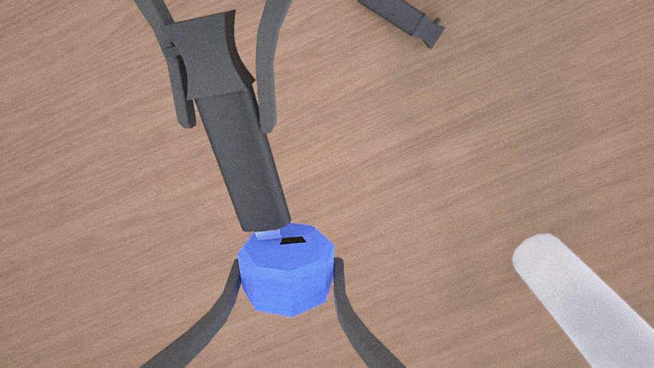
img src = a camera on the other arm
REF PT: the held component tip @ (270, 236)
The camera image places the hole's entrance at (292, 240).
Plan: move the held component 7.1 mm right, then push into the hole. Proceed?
Not yet. Tilt the held component's tail end 11 degrees right, pivoting on its tip. Twist it 14 degrees counterclockwise, as seen from its tail end. Then make that move, and guide it straight in.
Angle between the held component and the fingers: 11 degrees
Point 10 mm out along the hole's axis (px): (291, 214)
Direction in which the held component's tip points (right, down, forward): [0.19, 0.86, 0.47]
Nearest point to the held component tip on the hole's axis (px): (292, 234)
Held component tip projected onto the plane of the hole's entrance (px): (270, 242)
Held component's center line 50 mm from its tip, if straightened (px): (258, 79)
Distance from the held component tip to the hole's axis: 7.1 mm
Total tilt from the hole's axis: 11 degrees
